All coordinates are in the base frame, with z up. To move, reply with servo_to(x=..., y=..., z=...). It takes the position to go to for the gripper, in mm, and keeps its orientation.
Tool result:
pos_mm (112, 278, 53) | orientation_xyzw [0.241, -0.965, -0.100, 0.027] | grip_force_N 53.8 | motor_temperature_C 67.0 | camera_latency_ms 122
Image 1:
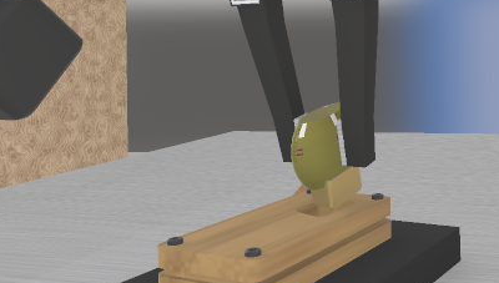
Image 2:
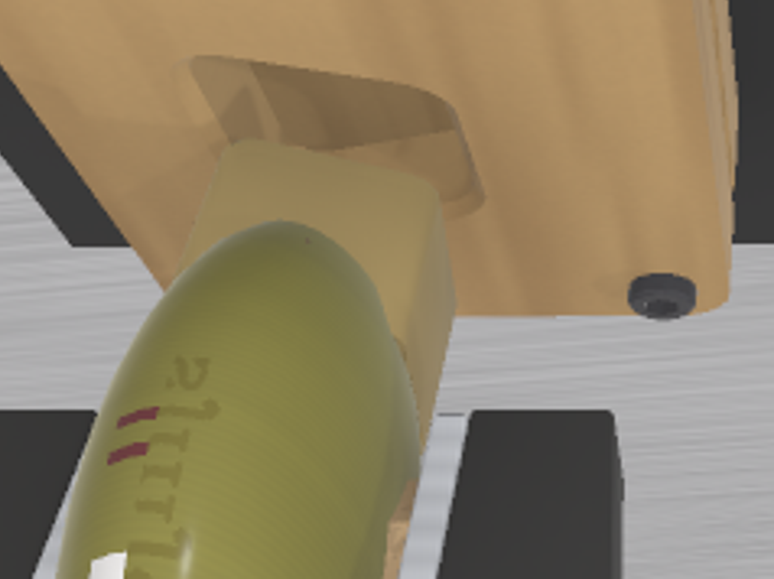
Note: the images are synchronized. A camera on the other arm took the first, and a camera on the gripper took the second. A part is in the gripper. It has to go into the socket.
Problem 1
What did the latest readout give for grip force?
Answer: 53.8 N
